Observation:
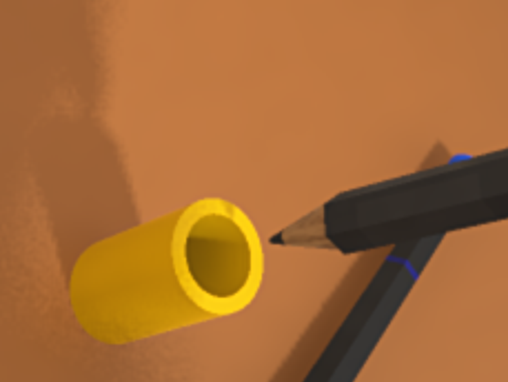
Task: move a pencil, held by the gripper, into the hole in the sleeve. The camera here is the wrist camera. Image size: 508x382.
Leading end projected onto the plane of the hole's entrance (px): (241, 250)
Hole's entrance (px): (219, 254)
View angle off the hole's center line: 39°
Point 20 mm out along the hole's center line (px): (312, 222)
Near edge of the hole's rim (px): (187, 265)
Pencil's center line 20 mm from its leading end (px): (381, 213)

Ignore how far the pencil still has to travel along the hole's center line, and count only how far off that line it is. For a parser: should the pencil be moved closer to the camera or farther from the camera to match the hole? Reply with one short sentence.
It should be moved closer to the camera.

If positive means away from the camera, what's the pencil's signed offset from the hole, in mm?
+4.3 mm
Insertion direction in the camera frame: [-0.67, 0.39, 0.63]
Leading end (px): (270, 240)

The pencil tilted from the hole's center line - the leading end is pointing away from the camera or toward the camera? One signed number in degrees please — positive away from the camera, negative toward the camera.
-5

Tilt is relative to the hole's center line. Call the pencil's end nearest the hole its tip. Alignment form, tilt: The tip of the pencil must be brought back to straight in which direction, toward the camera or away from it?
The tip must be brought back 5° away from the camera.
